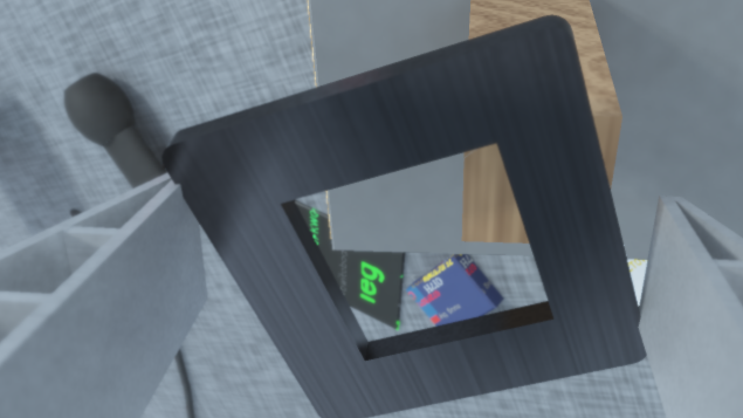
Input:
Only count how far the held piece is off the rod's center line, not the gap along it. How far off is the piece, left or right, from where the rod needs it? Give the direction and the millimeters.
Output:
14.3 mm left

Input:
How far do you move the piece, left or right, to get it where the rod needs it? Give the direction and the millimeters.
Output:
14.3 mm right

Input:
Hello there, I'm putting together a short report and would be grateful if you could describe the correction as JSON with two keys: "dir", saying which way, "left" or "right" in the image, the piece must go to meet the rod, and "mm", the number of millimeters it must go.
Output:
{"dir": "right", "mm": 14.3}

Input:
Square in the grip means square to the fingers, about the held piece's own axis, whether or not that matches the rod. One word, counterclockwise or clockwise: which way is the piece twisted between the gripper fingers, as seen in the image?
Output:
counterclockwise

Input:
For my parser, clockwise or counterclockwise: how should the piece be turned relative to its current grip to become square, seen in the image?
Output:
clockwise

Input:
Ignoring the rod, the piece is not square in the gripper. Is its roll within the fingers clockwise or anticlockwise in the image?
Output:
Anticlockwise

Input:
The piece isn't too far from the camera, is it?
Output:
Yes, it is.

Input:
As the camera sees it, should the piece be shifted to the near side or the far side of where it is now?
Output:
the near side

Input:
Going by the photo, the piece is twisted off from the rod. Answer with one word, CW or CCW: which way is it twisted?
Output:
CCW
